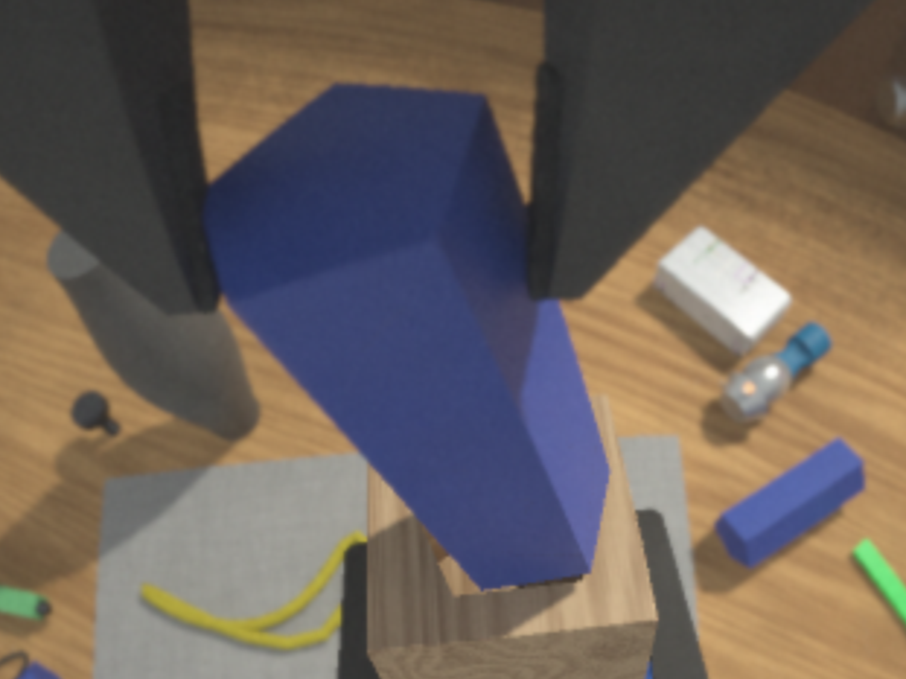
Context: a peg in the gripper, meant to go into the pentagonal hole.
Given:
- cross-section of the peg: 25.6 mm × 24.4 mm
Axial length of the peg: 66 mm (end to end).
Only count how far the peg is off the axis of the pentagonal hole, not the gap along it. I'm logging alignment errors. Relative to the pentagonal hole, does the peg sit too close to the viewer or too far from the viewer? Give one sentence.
It sits too close to the viewer.

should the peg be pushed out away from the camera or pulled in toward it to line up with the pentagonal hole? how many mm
pushed out away from the camera, 2.2 mm

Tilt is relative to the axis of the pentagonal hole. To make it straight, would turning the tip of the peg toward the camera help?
Yes

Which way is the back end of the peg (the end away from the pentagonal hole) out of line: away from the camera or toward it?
Toward it

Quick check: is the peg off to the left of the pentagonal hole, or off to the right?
It's off to the right.

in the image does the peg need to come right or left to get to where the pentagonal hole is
left

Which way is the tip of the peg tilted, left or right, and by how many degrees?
Right, 11 degrees

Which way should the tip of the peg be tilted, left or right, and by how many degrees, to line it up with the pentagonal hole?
Left, 11 degrees

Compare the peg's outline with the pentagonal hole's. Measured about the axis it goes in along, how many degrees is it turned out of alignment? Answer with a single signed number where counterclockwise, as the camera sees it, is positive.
-2 degrees

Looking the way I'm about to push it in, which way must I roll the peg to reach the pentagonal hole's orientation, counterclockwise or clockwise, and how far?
Counterclockwise, 2°.

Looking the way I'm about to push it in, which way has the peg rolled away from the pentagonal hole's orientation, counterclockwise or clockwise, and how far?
Clockwise, 2°.
